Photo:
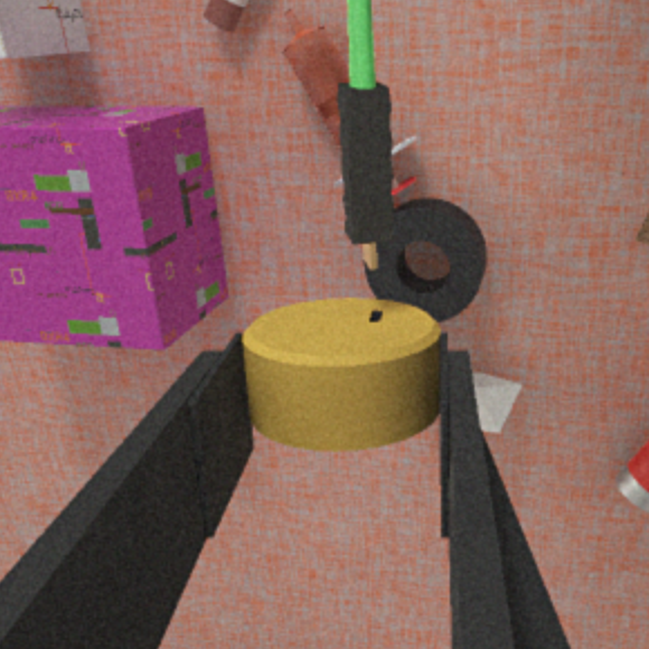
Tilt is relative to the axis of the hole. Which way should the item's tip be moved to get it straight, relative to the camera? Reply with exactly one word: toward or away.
toward
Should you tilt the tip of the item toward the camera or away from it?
toward
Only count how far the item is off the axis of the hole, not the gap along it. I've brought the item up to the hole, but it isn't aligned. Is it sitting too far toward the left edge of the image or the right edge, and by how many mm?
The left edge, 0.7 mm
